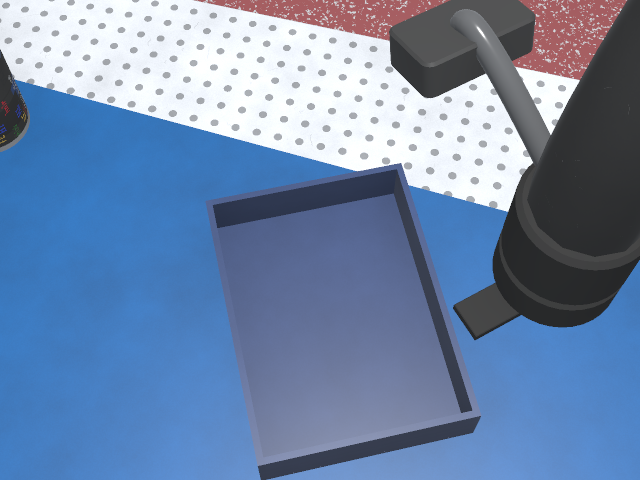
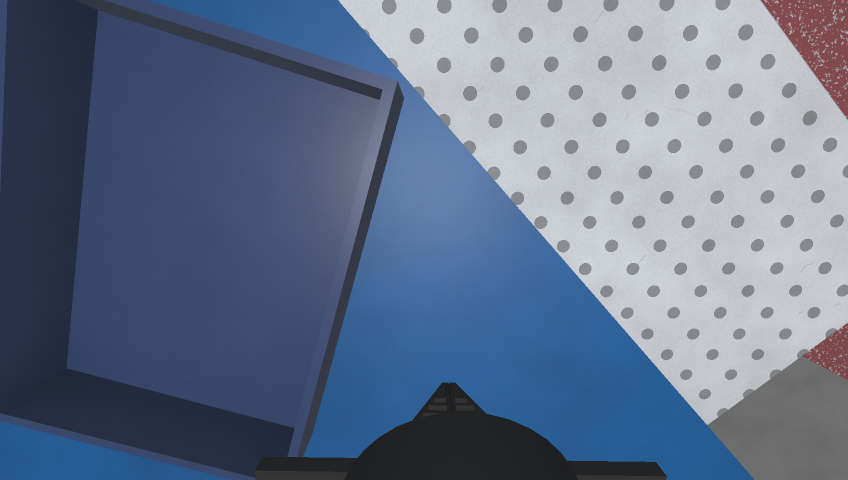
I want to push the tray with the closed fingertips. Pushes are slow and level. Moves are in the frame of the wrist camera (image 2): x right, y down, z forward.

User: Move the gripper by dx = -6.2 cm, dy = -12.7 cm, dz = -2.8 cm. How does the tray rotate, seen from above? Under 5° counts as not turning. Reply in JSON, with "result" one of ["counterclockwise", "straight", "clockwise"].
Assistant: {"result": "counterclockwise"}

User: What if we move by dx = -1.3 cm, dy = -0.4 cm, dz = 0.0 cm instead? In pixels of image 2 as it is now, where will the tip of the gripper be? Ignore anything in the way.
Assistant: (418, 382)

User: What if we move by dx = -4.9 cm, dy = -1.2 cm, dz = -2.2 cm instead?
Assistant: (323, 385)
